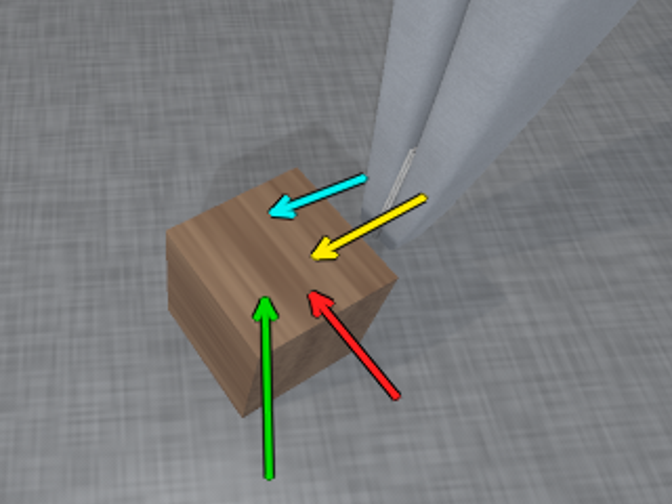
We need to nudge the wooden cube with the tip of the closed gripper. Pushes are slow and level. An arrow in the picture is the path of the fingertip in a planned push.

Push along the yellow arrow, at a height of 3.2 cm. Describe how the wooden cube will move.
It slides along with almost no turn.

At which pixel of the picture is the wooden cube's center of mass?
[268, 295]

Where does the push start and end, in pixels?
From [423, 197] to [315, 255]
